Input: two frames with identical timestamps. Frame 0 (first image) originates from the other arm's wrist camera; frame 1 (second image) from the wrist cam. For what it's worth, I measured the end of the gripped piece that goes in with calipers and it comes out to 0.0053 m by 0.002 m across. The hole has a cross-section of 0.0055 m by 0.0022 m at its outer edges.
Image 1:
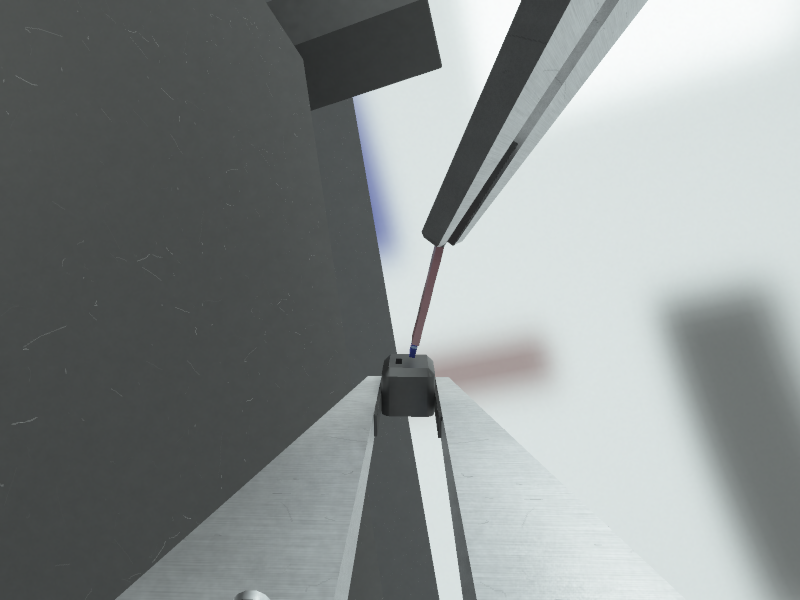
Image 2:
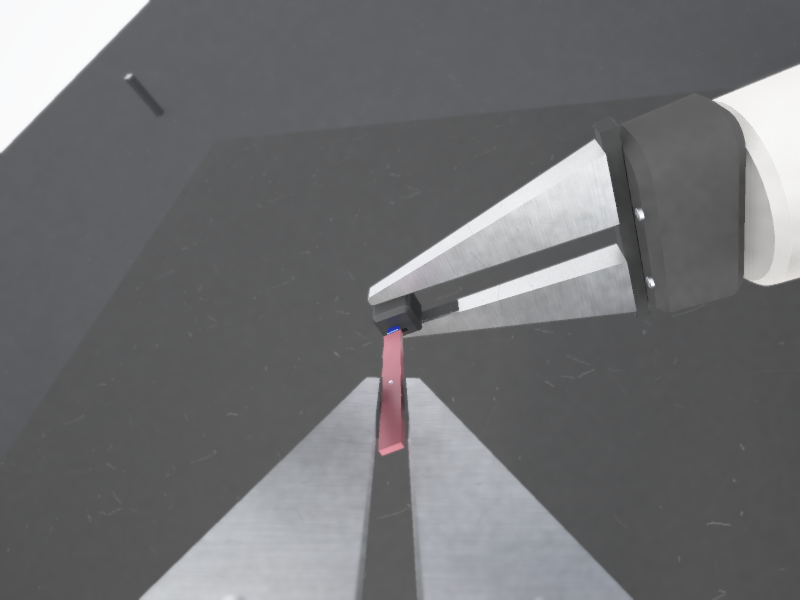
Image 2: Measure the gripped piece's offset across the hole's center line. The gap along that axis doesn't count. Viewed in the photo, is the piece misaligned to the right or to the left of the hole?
Left

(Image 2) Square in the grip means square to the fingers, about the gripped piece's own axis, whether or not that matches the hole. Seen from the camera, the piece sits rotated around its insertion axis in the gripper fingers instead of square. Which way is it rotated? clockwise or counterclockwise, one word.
counterclockwise

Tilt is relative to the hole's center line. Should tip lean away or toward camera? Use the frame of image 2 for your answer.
toward

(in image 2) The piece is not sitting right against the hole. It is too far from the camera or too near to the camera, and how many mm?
Too near to the camera, by 3 mm.

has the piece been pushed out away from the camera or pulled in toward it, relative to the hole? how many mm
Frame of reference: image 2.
pulled in toward the camera, 3 mm
